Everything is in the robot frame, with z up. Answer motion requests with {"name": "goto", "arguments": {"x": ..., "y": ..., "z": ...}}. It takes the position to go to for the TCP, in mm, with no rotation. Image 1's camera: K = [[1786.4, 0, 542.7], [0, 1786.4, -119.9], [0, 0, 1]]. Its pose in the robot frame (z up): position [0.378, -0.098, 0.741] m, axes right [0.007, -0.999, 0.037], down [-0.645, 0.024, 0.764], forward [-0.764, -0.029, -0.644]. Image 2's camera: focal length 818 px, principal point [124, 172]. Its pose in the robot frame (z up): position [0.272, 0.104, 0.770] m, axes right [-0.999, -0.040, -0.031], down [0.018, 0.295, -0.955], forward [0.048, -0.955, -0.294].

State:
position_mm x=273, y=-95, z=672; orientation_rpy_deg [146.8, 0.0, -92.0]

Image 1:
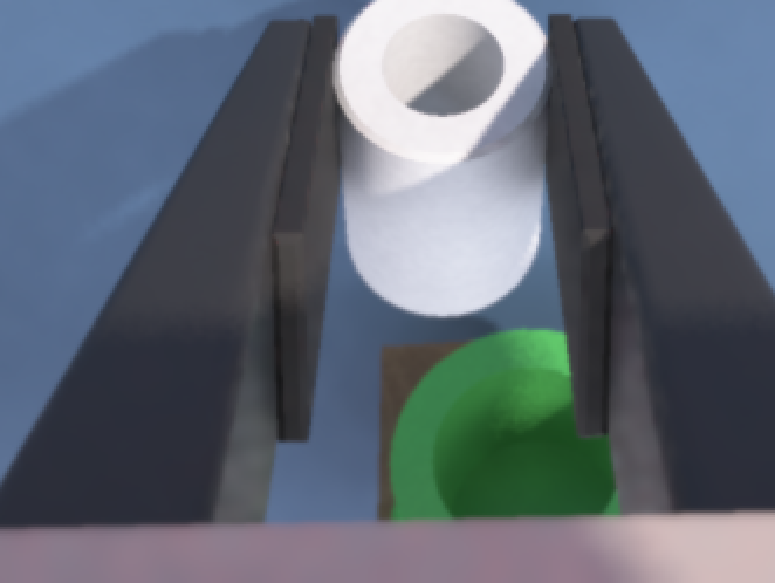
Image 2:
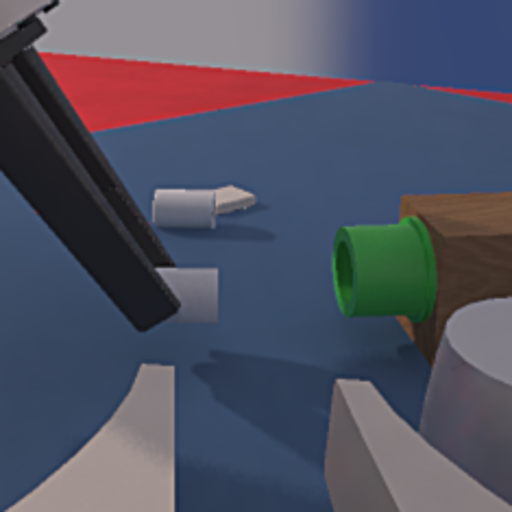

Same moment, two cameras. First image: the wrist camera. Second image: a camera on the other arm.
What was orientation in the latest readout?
[146.8, 0.0, -92.0]

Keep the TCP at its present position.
{"name": "goto", "arguments": {"x": 273, "y": -95, "z": 672}}

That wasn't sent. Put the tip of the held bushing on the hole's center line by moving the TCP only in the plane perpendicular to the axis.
{"name": "goto", "arguments": {"x": 273, "y": -99, "z": 676}}
